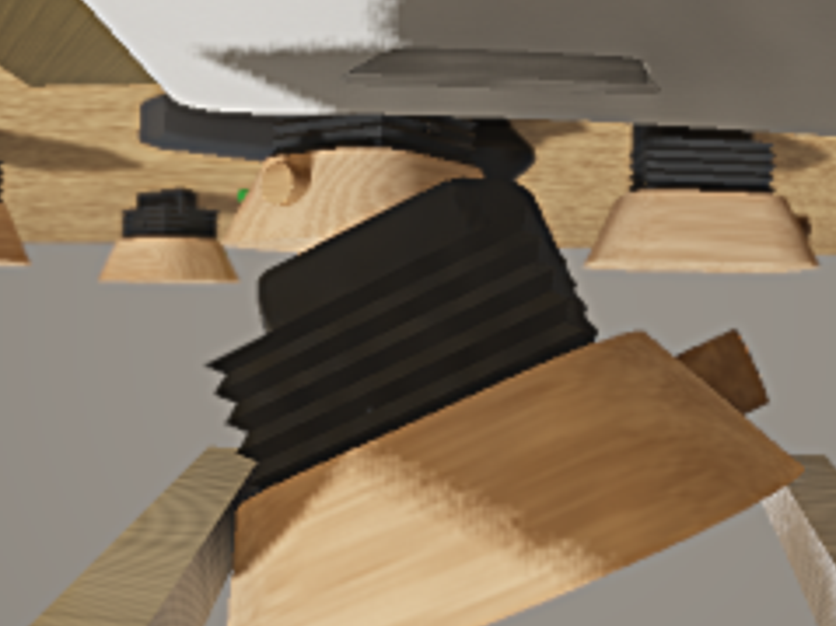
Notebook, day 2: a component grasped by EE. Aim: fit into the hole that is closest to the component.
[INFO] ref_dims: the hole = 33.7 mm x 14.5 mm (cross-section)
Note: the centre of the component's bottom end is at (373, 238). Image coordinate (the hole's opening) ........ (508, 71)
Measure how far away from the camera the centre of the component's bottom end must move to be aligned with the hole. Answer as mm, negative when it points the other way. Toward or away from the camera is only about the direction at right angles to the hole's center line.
-1.9
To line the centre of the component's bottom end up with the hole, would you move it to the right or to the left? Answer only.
right
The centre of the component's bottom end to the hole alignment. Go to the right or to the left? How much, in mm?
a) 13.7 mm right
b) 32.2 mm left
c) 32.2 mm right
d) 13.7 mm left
a
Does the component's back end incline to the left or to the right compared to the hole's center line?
right
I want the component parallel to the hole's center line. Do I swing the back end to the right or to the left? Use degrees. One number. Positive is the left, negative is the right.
24
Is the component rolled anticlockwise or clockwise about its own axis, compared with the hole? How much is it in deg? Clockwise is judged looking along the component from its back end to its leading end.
16° anticlockwise
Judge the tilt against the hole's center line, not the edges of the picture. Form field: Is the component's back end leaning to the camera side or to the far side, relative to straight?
The back end leans 12° to the camera side.
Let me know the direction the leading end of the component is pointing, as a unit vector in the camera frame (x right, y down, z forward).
[-0.39, -0.90, 0.19]
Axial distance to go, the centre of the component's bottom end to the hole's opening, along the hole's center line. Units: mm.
17.6 mm
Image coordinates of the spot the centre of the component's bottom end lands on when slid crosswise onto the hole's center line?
(507, 239)
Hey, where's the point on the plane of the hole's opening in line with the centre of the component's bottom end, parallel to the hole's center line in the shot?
(377, 73)
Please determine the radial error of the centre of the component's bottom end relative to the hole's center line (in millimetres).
13.9
